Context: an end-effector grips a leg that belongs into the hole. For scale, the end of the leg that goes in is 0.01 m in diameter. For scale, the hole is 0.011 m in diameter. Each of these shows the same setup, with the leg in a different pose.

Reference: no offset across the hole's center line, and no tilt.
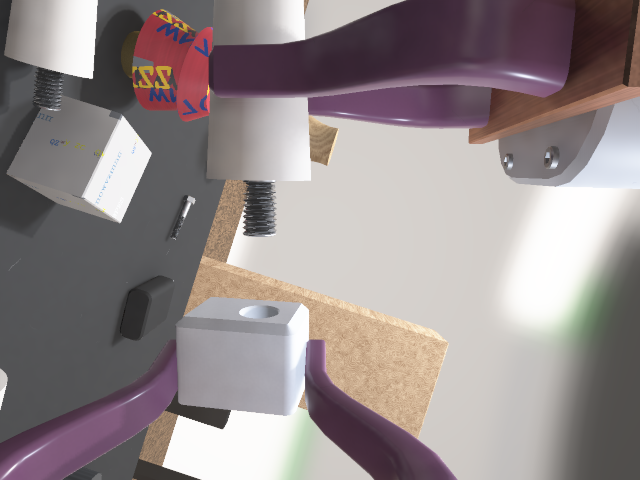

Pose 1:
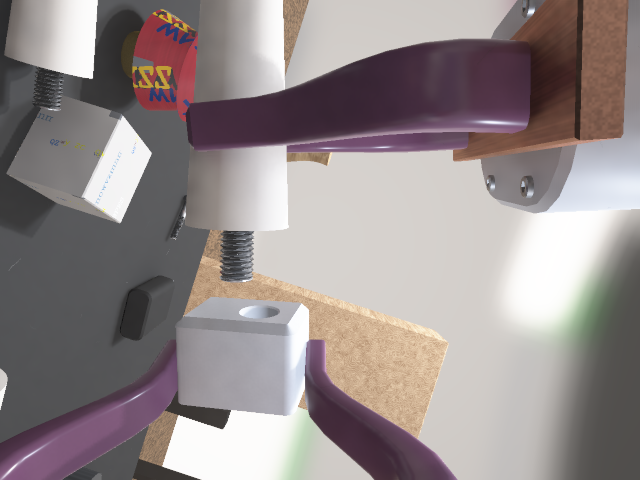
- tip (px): [236, 278]
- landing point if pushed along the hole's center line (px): [236, 311]

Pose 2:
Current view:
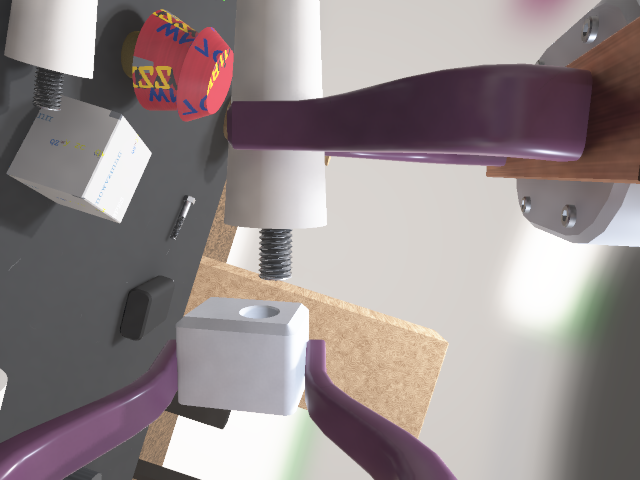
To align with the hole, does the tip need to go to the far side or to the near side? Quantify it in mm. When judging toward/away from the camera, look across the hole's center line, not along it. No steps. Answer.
far side, 1.2 mm
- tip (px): [275, 277]
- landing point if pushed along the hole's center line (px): [275, 312]

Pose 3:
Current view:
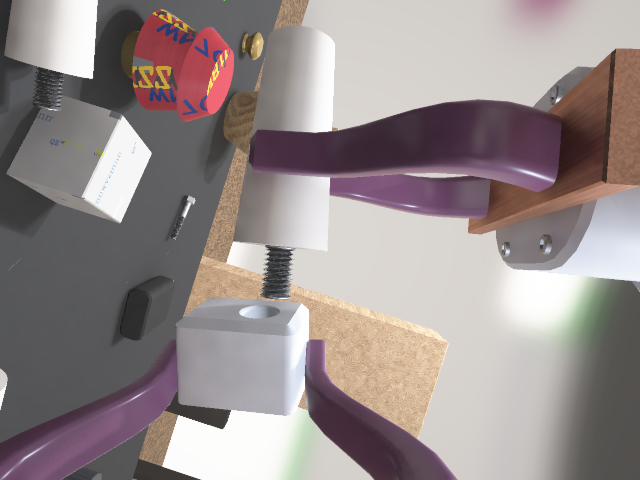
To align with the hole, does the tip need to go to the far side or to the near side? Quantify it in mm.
near side, 4.5 mm
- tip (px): [275, 297]
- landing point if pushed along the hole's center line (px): [275, 306]
